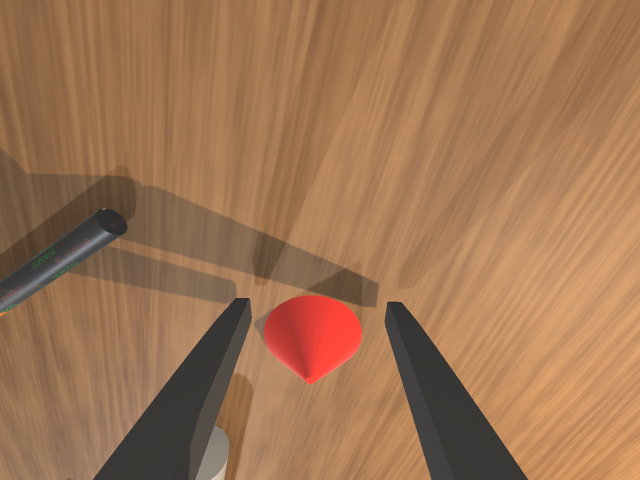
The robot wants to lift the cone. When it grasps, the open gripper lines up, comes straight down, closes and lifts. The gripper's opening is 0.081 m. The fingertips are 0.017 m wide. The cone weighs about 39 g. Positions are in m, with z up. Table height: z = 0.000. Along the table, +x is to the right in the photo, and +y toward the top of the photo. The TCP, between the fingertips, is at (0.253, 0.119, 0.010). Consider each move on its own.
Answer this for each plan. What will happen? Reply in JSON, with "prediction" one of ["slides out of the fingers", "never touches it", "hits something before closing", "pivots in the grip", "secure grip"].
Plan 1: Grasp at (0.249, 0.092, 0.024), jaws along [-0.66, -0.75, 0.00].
{"prediction": "slides out of the fingers"}
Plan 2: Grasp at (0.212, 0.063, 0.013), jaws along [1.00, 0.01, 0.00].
{"prediction": "hits something before closing"}
